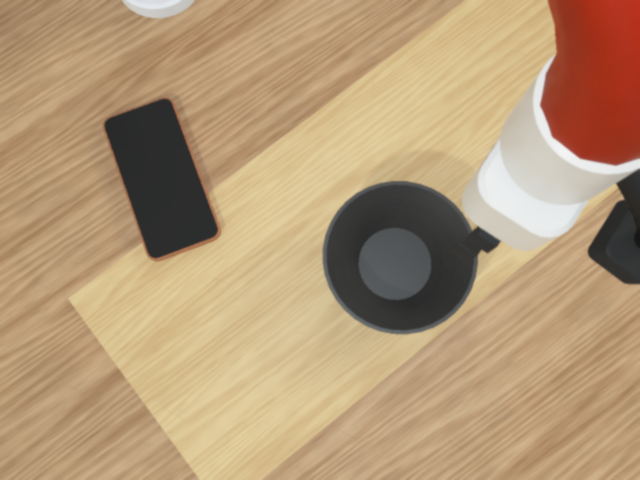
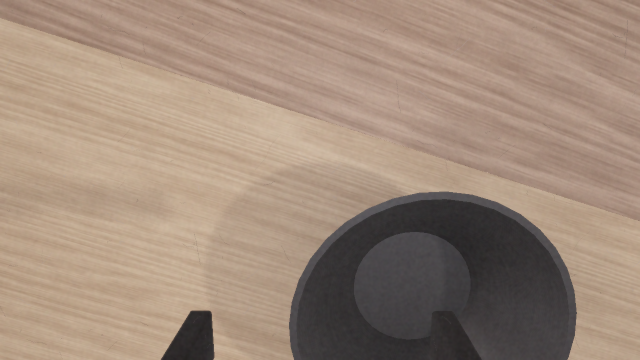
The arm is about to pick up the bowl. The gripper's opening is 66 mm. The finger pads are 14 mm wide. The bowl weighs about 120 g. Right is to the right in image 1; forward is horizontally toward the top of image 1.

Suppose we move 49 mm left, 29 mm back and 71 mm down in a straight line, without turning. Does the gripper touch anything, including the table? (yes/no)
no
